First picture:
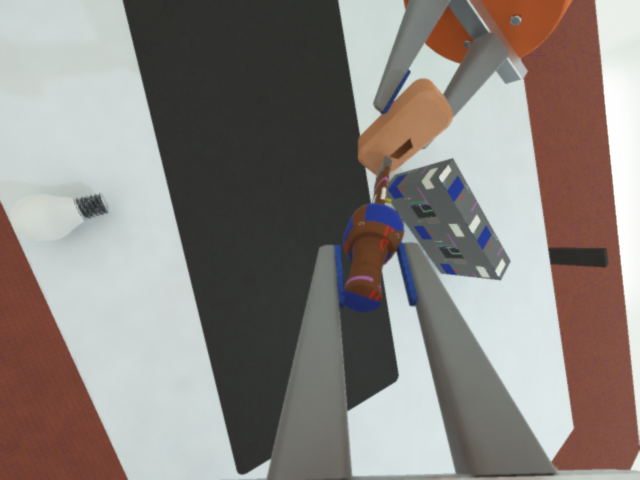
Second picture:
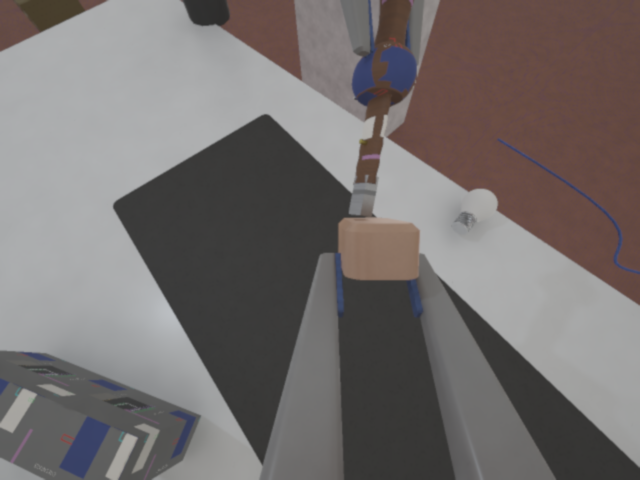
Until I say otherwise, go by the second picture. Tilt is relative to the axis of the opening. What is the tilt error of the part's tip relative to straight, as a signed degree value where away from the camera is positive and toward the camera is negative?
-4°

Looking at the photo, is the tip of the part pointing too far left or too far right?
It's pointing too far left.

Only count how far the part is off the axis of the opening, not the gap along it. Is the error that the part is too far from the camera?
Yes

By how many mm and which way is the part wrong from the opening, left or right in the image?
0.8 mm left

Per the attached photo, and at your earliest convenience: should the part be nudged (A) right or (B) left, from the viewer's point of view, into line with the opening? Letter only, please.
A

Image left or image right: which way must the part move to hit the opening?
Image right
